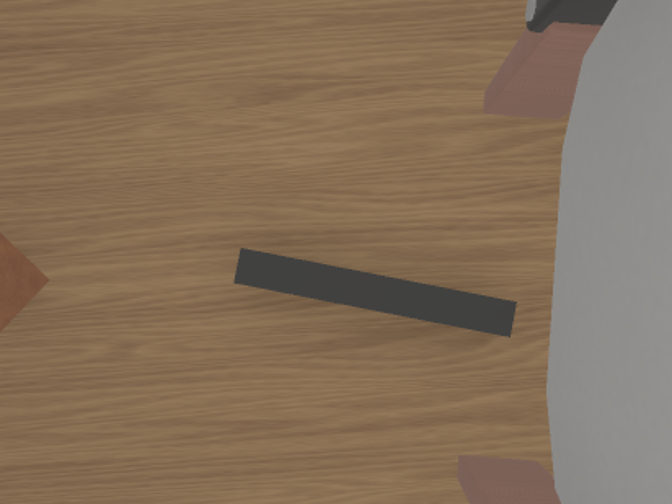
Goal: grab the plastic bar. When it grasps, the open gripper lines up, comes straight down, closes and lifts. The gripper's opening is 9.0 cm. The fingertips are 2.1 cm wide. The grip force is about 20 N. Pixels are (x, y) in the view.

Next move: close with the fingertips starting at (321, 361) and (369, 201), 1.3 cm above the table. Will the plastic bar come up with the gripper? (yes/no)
yes
